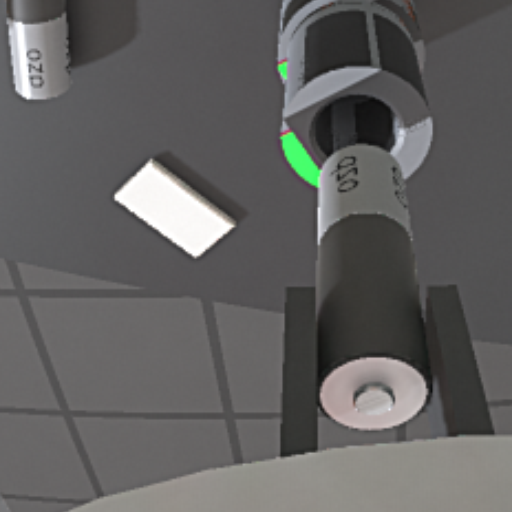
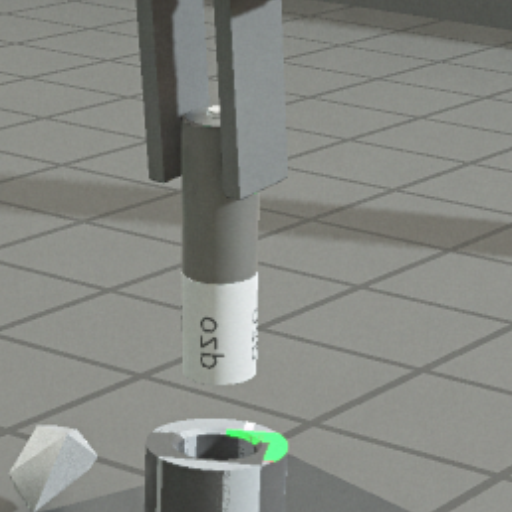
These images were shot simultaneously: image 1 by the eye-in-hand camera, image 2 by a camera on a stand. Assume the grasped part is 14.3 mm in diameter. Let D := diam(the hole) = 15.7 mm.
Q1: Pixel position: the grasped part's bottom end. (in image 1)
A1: [361, 180]

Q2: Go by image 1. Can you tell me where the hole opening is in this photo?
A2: [357, 134]

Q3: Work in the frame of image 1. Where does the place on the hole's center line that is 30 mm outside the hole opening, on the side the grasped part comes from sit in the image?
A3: [364, 236]

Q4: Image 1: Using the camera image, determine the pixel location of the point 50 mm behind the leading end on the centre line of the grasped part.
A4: [373, 395]

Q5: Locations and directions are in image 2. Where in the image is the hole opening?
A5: [216, 443]

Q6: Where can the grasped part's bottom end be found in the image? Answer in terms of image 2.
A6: [219, 372]

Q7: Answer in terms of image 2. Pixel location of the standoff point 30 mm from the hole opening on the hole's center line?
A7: [222, 295]

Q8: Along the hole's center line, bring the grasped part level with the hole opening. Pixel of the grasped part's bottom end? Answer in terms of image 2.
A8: [216, 443]

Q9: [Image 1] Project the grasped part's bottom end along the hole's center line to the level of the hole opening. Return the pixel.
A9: [357, 134]

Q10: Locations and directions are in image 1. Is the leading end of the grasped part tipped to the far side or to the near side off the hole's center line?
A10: far side

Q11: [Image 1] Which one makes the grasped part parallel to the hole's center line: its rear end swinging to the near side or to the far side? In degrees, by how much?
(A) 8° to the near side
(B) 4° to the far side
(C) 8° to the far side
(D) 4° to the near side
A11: B

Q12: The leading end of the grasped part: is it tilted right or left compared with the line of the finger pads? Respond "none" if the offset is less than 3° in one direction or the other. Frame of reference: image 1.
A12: none

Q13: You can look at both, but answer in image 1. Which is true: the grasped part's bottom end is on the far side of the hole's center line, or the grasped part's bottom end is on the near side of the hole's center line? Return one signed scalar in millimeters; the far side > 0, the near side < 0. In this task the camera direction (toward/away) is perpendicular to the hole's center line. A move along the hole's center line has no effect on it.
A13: 0.1

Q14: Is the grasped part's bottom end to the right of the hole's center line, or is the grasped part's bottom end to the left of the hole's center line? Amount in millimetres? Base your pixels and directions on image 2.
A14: 0.0 mm

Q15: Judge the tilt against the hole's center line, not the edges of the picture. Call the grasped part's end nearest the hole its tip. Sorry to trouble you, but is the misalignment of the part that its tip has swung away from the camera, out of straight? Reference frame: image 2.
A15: Yes
